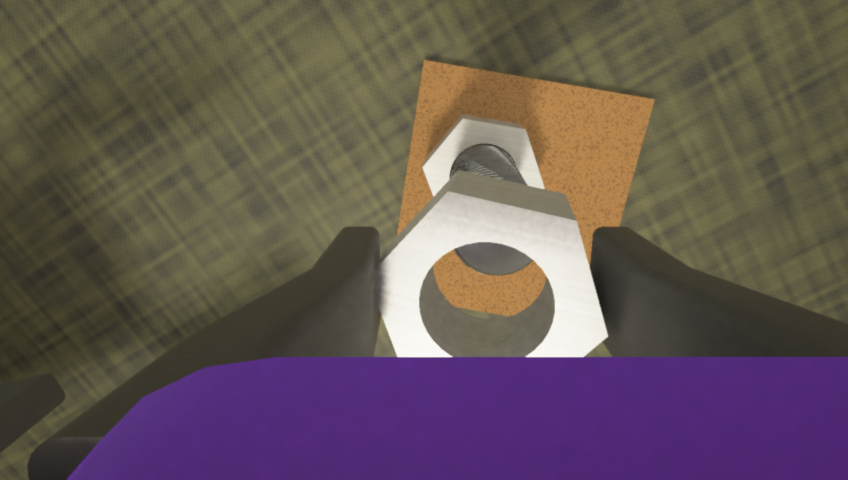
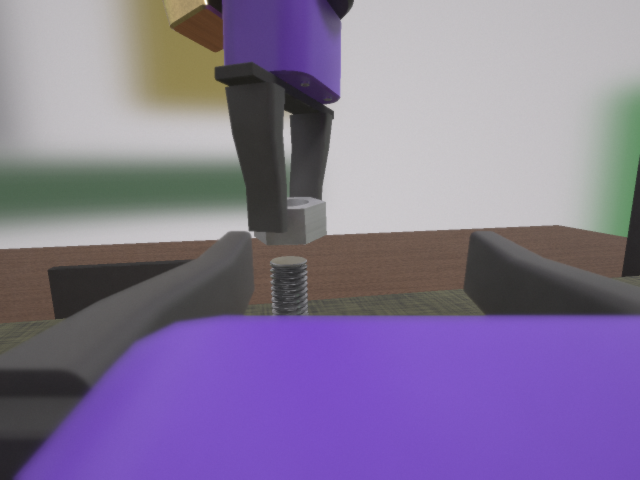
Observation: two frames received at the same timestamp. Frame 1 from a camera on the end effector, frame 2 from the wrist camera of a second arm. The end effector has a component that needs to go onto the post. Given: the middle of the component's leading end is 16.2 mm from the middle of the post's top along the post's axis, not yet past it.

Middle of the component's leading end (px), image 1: (489, 267)
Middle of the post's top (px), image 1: (498, 232)
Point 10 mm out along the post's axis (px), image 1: (502, 244)
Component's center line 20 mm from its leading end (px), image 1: (485, 305)
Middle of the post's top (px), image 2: (288, 260)
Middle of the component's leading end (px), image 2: (290, 235)
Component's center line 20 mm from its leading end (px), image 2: (288, 203)
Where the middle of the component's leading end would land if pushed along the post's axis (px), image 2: (291, 261)
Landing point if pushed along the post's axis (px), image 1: (485, 244)
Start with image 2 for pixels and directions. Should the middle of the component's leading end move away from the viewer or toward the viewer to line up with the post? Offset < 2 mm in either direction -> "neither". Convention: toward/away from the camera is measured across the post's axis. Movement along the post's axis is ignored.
Away
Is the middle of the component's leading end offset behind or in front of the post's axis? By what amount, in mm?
In front, 4 mm
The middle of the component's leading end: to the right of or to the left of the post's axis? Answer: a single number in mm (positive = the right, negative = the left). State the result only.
2
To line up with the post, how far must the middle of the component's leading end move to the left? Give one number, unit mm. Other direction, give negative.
2
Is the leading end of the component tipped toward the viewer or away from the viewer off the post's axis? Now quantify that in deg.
Away, 5°
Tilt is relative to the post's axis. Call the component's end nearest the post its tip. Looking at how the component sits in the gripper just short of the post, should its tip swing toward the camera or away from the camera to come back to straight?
Its tip should swing 5° toward the camera.
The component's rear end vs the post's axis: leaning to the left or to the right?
Left
